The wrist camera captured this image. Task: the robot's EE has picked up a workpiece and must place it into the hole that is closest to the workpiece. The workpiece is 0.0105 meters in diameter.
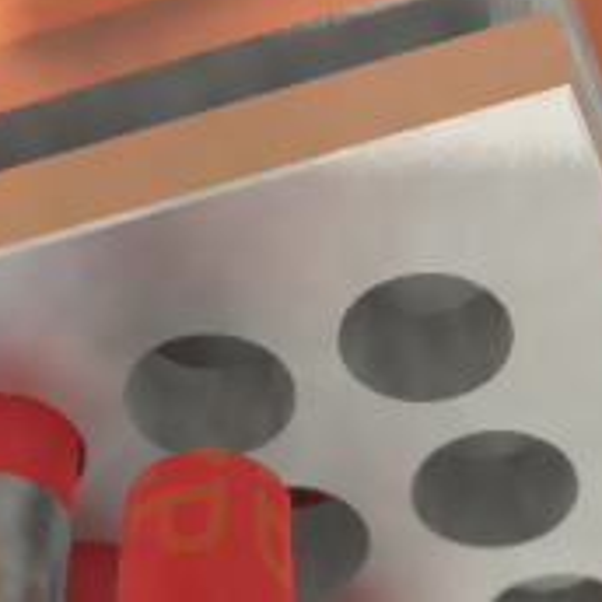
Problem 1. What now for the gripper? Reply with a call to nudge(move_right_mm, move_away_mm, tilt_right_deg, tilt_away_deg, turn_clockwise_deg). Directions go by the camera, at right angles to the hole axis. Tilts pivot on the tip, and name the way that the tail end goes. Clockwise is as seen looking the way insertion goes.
nudge(-0.1, 0.1, 0, 0, 0)
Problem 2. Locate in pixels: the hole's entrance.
(209,397)
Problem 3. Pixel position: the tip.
(207,503)
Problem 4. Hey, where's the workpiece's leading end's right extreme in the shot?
(287,505)
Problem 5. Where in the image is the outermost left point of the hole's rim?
(123,395)
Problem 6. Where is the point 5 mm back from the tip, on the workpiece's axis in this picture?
(205,570)
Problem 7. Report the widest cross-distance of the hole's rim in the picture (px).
173
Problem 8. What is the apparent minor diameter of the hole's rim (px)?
125
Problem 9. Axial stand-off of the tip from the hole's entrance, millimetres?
9 mm
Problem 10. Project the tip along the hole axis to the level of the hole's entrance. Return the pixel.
(211,396)
